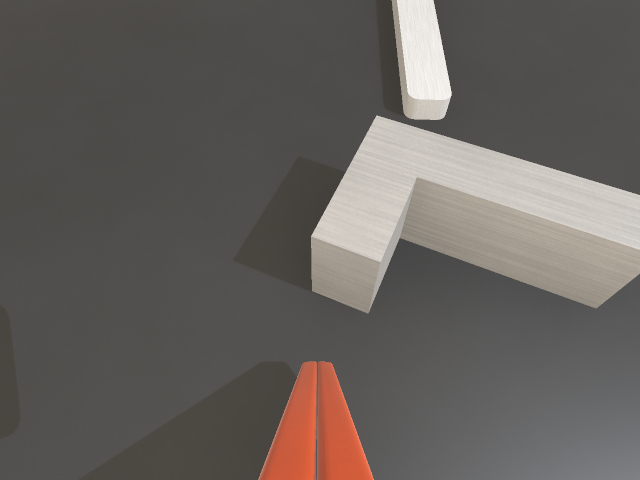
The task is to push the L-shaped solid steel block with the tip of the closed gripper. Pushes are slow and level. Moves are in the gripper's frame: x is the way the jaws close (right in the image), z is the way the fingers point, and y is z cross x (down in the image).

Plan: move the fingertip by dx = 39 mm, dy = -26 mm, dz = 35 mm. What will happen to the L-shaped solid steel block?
It slides along with almost no turn.
